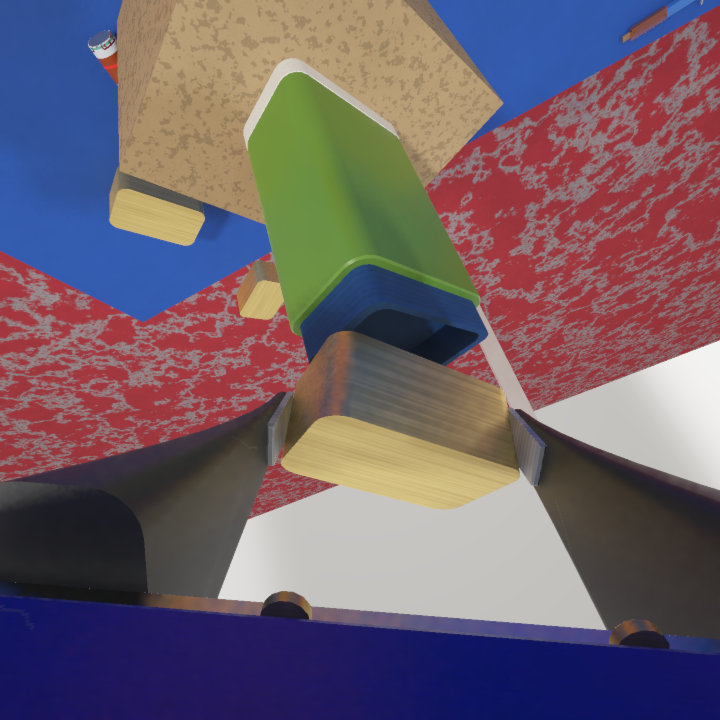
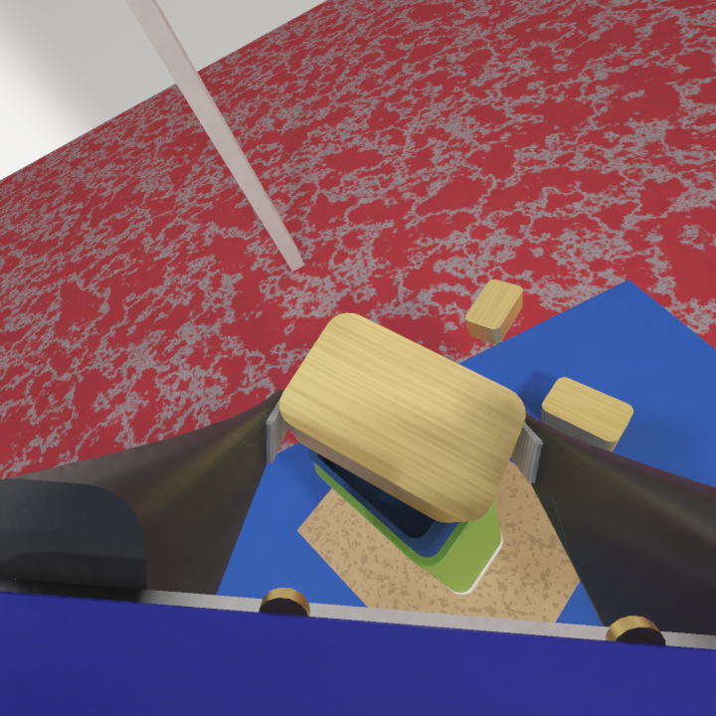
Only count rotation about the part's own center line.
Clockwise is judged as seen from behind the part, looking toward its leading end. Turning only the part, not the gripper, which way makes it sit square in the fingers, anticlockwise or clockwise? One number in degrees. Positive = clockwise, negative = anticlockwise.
-25
